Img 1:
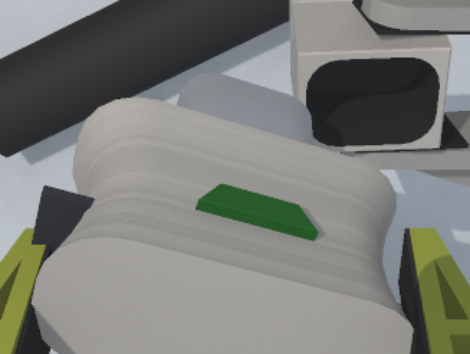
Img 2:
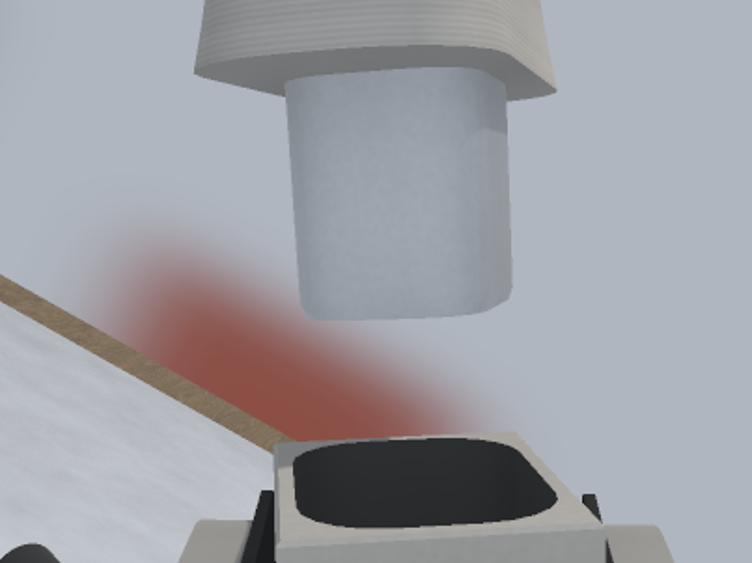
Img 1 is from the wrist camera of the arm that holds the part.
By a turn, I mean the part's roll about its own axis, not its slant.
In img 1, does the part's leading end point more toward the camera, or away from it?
Away
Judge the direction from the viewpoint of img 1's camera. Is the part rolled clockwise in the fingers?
Yes
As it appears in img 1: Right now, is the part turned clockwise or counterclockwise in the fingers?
Clockwise
